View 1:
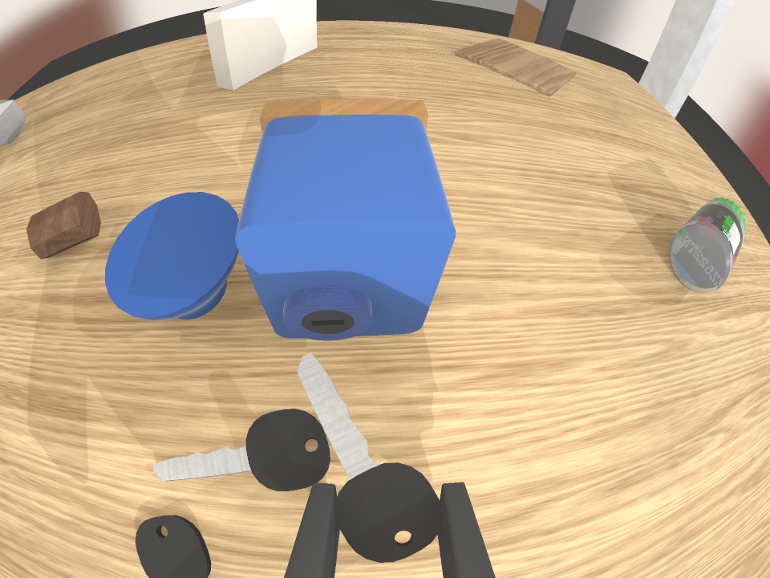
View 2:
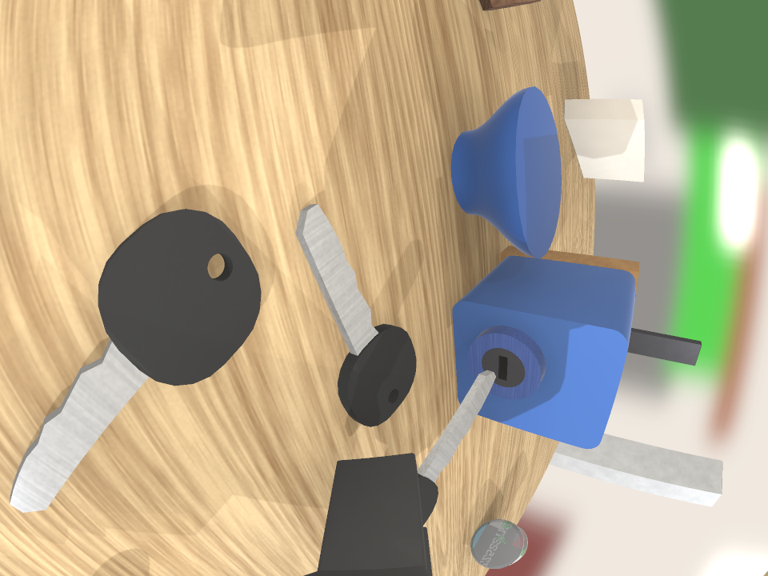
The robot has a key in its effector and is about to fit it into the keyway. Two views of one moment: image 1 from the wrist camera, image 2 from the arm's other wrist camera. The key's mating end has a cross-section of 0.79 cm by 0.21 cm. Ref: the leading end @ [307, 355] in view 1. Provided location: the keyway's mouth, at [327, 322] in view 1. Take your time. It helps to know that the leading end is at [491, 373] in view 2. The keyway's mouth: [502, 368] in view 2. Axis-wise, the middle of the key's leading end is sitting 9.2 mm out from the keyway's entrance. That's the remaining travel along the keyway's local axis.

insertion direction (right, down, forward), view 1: [-0.09, -0.85, 0.52]
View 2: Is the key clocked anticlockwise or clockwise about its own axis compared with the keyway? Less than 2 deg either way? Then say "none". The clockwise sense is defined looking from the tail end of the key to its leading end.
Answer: anticlockwise
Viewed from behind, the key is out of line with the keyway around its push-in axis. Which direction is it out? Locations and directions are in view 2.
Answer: Counterclockwise
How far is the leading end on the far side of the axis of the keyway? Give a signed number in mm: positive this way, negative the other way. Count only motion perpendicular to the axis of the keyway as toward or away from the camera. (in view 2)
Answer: -5.0
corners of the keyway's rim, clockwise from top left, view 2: [498, 355], [507, 357], [506, 380], [498, 378]
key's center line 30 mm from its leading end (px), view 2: [429, 473]
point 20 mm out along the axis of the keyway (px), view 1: [329, 397]
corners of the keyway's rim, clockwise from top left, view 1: [311, 320], [344, 319], [344, 324], [312, 325]
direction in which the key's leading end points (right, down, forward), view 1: [-0.47, -0.80, 0.37]
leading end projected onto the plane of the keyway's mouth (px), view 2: [505, 354]
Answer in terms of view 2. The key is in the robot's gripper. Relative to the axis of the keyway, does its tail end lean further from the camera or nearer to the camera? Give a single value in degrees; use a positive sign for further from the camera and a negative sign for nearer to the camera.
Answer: 23
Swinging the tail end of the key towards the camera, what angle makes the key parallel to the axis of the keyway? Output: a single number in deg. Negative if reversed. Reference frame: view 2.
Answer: 23
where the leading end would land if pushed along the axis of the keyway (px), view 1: [307, 322]
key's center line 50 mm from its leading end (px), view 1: [403, 537]
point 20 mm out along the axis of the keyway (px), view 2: [470, 413]
